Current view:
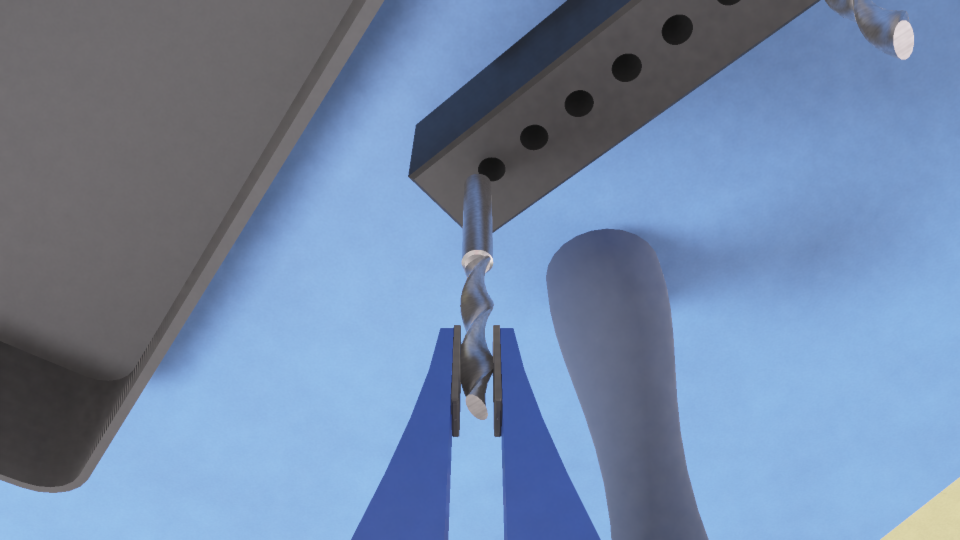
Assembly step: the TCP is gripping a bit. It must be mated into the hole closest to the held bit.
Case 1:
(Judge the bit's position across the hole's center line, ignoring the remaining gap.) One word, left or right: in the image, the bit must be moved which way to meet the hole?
right
